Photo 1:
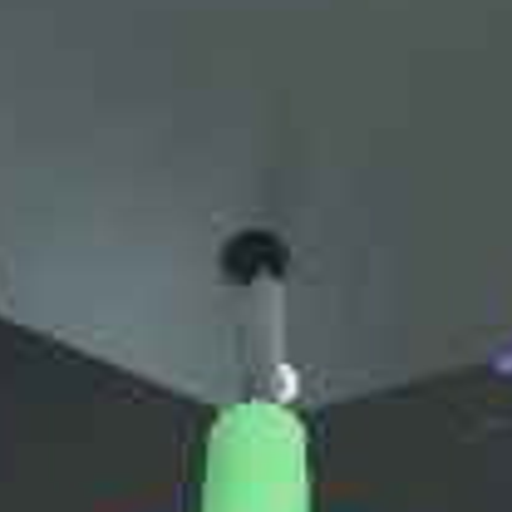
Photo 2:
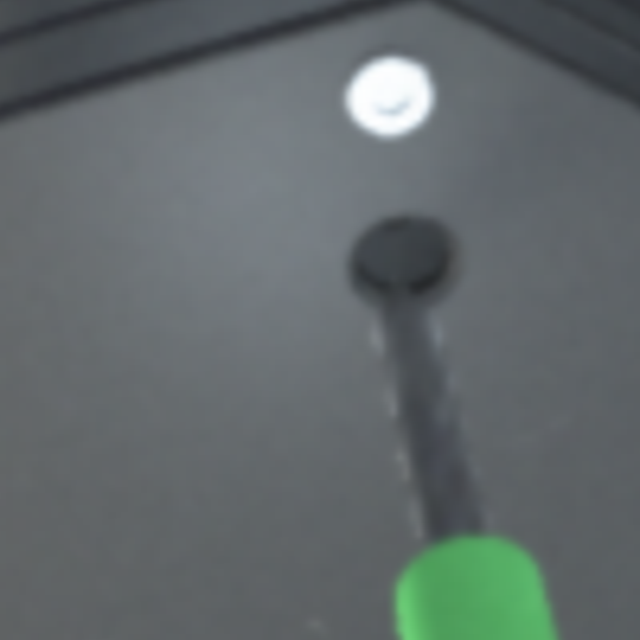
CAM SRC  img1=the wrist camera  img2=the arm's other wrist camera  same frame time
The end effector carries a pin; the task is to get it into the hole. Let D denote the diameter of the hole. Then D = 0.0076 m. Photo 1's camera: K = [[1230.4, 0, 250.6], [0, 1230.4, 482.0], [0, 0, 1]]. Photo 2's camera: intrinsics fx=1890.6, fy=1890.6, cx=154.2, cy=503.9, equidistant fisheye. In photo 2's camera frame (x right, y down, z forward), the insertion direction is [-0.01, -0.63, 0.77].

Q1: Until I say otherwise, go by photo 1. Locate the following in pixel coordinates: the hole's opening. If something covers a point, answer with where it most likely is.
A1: (254, 265)

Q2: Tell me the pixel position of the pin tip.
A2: (264, 270)

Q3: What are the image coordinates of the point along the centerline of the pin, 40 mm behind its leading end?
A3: (257, 452)

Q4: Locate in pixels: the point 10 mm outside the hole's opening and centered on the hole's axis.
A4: (253, 301)

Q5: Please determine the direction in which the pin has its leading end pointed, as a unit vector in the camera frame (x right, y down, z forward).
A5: [0.03, -0.58, 0.81]

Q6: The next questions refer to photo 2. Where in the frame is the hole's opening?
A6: (405, 265)

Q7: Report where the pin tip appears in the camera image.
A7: (393, 278)

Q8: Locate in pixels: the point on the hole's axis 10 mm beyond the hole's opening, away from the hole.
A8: (421, 333)

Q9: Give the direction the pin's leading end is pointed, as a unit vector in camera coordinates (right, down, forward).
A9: [-0.03, -0.63, 0.78]

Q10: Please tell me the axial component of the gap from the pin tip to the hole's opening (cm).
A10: 0.18 cm

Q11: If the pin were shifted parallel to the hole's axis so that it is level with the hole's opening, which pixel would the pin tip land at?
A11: (390, 266)

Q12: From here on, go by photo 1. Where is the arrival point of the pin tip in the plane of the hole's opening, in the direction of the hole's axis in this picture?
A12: (264, 264)
